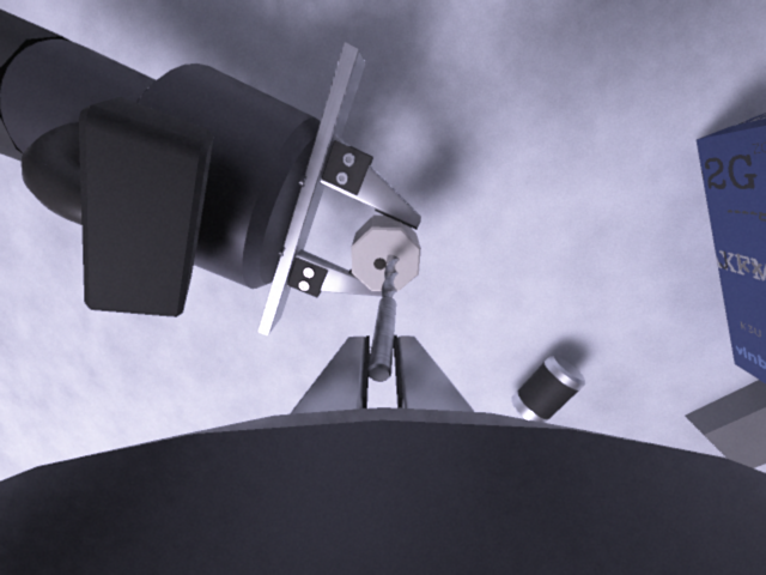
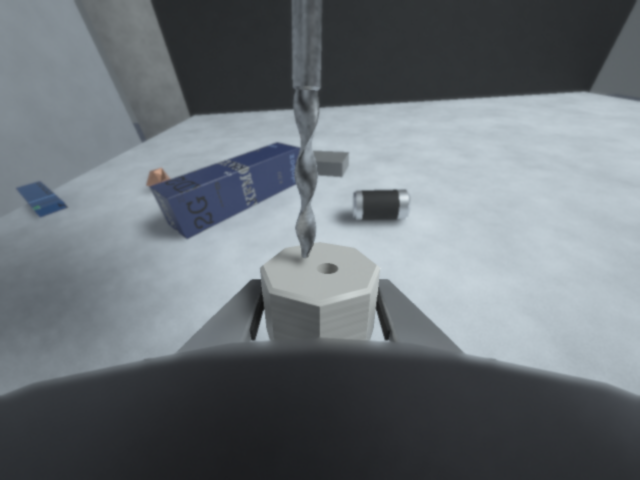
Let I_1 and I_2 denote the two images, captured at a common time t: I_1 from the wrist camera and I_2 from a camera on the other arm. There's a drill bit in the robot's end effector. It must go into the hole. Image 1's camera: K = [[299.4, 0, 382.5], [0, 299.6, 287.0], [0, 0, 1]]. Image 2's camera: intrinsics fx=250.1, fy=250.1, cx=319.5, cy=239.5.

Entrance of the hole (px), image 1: (380, 263)
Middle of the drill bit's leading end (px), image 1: (393, 257)
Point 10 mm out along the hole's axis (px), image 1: (379, 273)
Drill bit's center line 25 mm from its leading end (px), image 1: (390, 283)
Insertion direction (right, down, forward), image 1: [0.01, -0.46, 0.89]
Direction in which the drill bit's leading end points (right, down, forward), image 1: [0.08, -0.46, 0.88]
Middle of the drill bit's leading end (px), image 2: (305, 253)
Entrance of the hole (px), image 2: (327, 268)
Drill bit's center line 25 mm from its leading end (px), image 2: (306, 160)
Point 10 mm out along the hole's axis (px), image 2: (327, 233)
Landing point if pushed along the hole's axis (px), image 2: (305, 261)
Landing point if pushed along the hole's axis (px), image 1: (393, 255)
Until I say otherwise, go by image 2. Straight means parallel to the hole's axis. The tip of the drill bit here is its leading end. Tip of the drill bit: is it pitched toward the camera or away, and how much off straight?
Away, 3°
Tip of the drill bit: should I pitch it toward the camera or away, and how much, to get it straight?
Toward, 3°
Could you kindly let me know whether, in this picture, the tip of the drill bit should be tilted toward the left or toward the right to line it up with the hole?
The tip should be tilted toward the right.
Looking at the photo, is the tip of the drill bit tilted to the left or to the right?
To the left.
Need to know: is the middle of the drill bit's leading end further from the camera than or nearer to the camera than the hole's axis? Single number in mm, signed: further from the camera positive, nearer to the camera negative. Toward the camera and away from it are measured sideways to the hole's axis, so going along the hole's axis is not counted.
4
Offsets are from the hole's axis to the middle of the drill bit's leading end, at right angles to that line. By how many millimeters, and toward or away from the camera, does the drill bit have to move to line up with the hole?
4 mm toward the camera.
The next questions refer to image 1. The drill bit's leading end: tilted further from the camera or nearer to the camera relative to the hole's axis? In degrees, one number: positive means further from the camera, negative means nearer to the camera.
0
